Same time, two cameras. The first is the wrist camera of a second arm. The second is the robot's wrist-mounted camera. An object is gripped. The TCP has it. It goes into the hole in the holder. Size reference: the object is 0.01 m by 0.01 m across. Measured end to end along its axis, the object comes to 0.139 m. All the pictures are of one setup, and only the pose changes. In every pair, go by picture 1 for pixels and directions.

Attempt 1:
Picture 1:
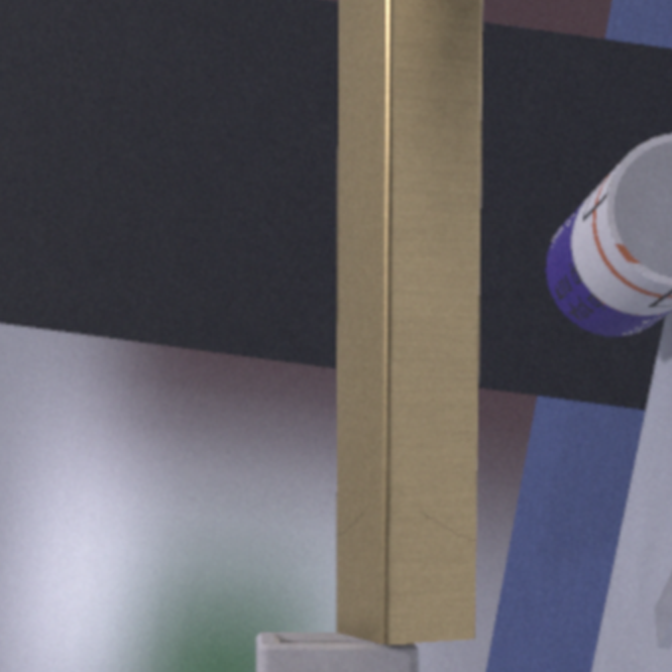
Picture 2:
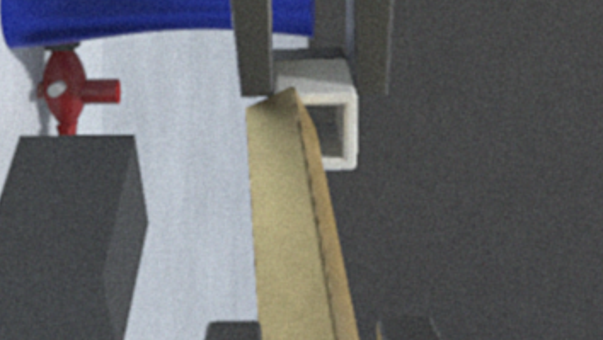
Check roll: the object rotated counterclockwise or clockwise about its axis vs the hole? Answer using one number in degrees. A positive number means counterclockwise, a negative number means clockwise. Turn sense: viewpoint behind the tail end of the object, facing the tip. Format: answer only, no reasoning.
25

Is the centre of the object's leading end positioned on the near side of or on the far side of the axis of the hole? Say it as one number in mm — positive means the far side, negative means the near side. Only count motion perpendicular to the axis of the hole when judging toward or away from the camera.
-2.2

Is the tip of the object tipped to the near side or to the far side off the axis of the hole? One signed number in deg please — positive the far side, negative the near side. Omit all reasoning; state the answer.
3

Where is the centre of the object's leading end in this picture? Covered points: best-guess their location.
[404, 635]

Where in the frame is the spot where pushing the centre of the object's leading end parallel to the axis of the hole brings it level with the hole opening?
[404, 640]

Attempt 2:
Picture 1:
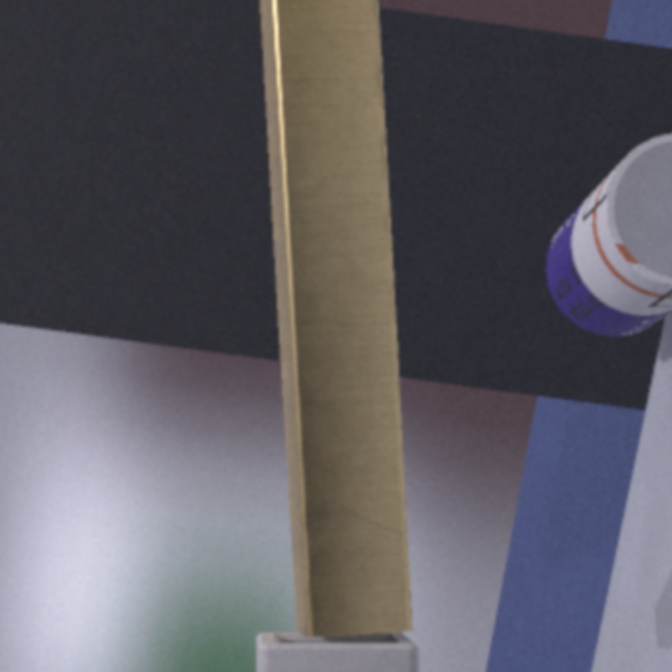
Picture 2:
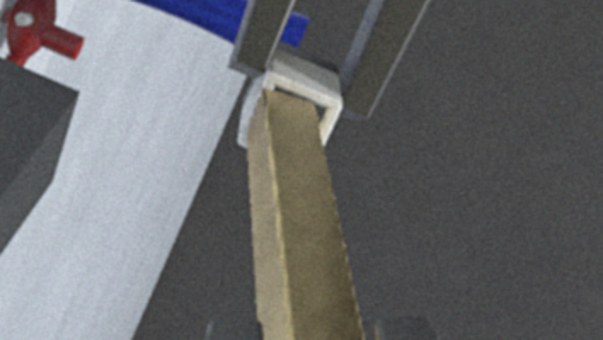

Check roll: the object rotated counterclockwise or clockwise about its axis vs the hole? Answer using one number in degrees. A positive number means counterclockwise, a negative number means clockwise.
5

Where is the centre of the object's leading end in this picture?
[353, 630]

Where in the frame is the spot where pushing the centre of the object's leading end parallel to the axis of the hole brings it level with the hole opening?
[353, 637]

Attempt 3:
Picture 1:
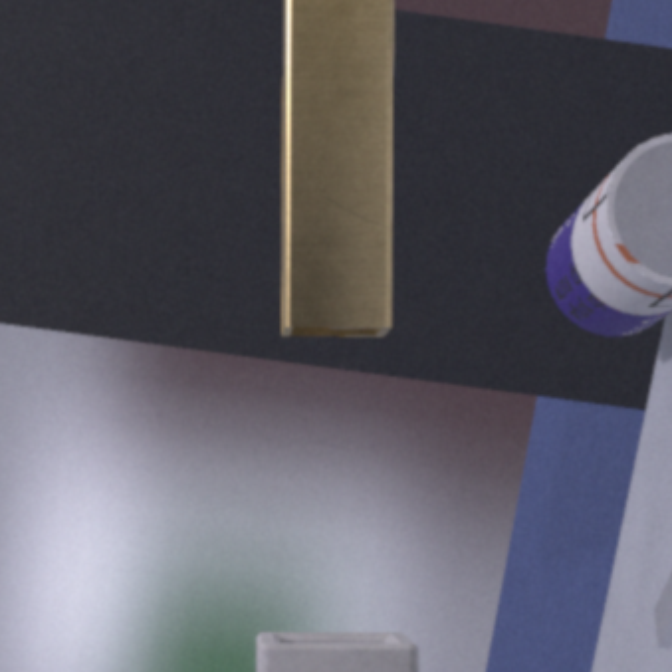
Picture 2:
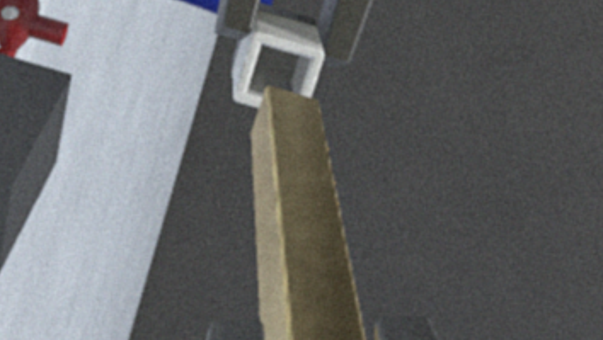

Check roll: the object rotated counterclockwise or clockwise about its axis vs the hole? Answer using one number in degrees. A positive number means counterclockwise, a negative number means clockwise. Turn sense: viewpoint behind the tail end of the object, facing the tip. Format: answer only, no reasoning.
0

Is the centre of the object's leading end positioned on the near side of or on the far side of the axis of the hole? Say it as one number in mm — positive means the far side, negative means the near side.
-0.1

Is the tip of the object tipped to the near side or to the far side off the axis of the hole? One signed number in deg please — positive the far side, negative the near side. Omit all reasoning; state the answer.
0

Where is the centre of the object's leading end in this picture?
[335, 331]

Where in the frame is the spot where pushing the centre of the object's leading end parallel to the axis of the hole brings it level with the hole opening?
[334, 638]

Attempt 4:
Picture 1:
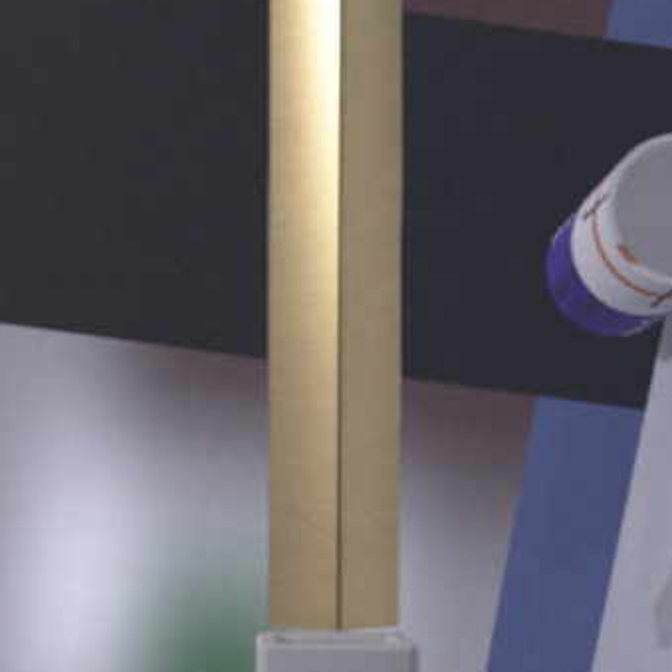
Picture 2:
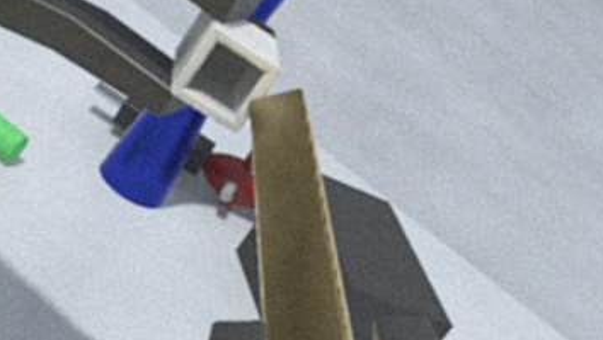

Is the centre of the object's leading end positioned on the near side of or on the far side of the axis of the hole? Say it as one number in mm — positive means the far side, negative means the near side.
12.4

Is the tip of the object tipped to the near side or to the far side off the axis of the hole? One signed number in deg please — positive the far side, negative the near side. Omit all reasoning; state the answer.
0

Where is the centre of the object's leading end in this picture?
[333, 626]

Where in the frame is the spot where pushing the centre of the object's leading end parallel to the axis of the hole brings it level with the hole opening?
[333, 627]

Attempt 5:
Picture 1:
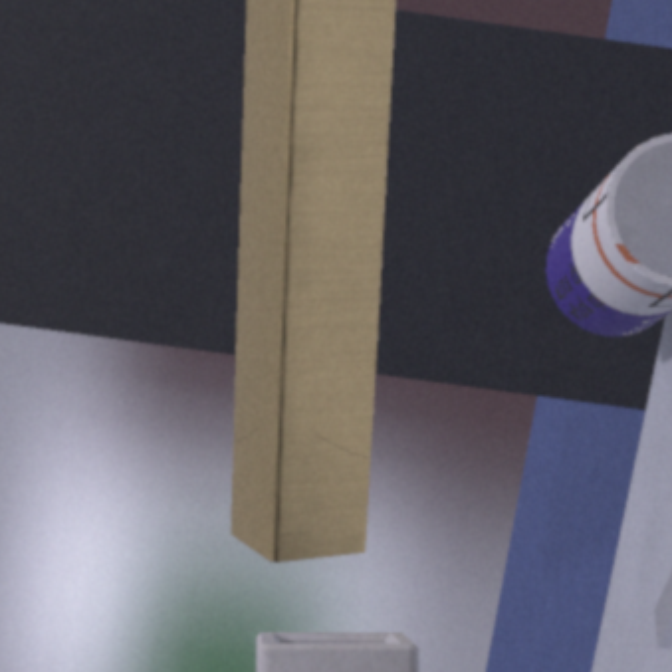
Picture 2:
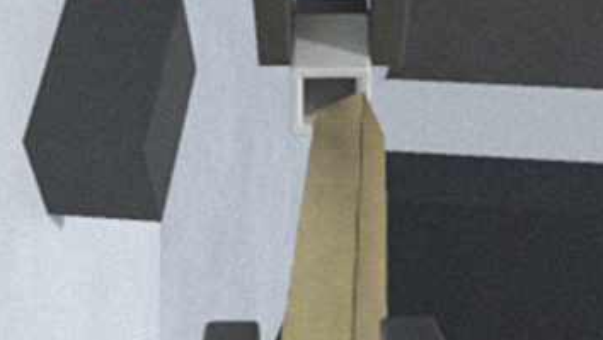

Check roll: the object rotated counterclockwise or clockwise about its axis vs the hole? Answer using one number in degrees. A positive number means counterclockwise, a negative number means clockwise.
25

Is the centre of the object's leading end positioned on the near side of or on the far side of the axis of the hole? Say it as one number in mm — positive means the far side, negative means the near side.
-1.0

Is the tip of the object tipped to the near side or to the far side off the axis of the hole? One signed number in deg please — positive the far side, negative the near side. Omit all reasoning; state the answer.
16

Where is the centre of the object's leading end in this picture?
[297, 542]

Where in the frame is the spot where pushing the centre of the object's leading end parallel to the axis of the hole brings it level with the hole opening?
[297, 638]
